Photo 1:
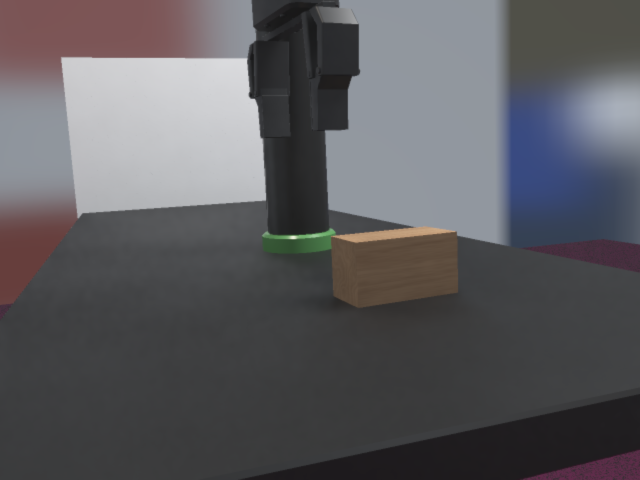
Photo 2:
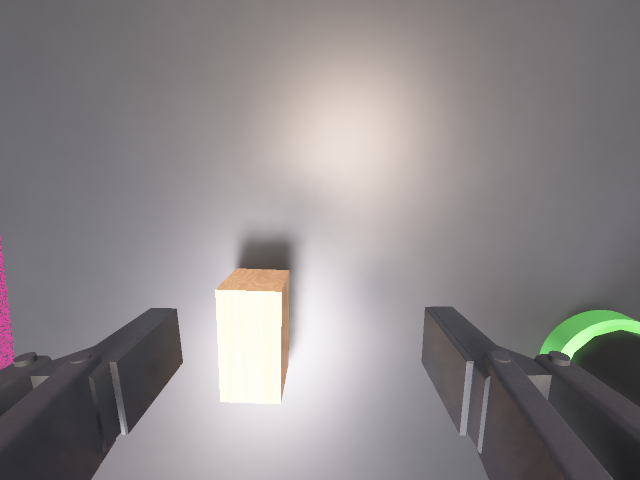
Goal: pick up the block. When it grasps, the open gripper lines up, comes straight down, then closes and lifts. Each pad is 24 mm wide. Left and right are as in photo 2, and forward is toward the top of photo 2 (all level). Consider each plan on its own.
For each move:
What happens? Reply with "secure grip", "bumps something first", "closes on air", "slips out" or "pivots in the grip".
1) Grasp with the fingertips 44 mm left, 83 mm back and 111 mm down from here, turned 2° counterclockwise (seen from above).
secure grip
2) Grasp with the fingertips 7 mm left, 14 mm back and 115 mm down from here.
bumps something first
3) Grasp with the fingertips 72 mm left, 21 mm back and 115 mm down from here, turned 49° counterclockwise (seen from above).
slips out
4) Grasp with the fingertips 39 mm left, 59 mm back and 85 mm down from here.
secure grip
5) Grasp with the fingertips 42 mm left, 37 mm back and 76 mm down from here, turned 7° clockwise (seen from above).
closes on air
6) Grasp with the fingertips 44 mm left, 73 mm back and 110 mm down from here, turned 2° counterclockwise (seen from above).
secure grip
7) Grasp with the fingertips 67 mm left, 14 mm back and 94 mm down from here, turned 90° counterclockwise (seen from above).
bumps something first
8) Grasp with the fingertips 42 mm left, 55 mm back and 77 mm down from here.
closes on air
